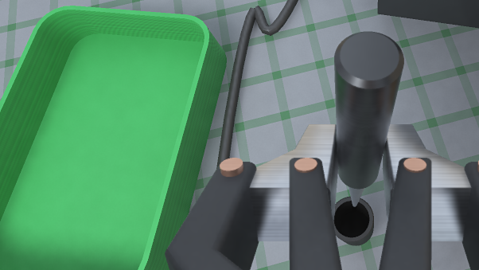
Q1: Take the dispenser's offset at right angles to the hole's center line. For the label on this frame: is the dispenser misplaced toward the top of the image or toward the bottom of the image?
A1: Top
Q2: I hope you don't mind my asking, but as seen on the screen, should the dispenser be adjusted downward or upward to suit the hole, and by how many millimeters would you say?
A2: Downward, 4.1 mm
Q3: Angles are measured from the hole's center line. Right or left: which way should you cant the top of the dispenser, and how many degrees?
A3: Left, 4 degrees
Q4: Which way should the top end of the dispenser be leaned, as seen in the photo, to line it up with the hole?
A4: Left
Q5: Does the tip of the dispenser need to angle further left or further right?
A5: Further right
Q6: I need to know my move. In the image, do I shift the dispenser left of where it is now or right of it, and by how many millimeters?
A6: Left of it, 1.7 mm
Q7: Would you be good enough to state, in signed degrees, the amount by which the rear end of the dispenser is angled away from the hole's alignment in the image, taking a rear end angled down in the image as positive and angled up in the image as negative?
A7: -8°
